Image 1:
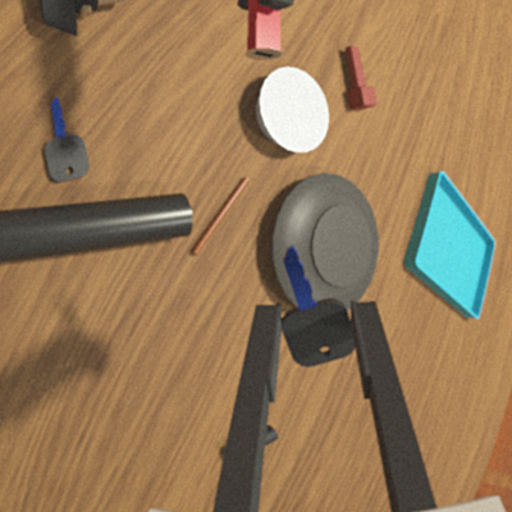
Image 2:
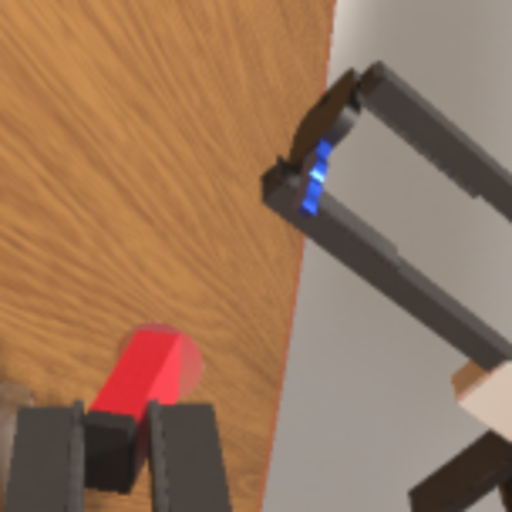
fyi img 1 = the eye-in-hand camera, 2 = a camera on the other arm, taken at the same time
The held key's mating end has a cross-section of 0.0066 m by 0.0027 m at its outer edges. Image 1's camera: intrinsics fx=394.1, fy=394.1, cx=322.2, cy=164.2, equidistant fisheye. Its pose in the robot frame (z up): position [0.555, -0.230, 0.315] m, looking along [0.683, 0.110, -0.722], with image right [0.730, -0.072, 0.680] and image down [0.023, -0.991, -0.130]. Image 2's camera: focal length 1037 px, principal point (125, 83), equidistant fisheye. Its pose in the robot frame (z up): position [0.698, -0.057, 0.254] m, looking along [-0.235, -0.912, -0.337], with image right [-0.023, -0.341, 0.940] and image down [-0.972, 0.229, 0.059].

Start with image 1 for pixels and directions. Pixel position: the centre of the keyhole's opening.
(263, 54)
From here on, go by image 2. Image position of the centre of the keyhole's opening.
(158, 362)
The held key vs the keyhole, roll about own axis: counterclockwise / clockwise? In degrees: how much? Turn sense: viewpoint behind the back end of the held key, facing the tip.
counterclockwise, 37 degrees
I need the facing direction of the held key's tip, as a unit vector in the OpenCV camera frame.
[-0.29, 0.52, -0.81]
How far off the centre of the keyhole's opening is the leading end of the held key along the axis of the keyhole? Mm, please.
63.1 mm
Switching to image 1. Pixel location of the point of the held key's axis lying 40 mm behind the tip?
(326, 353)
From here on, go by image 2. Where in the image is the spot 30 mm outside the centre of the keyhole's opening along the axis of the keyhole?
(205, 276)
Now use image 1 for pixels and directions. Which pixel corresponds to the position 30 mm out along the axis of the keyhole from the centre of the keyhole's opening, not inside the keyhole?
(264, 141)
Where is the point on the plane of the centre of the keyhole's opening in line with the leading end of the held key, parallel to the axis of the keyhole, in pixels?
(285, 43)
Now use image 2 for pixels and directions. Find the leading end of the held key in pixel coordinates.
(305, 212)
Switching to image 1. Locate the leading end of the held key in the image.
(290, 247)
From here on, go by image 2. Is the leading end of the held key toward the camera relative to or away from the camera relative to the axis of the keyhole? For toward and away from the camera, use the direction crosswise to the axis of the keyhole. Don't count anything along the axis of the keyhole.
toward
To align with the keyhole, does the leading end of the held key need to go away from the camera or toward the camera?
away
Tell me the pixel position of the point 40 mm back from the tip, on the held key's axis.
(331, 100)
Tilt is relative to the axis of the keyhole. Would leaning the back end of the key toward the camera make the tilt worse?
Yes
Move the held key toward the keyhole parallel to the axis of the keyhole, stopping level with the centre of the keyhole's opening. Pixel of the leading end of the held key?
(247, 372)
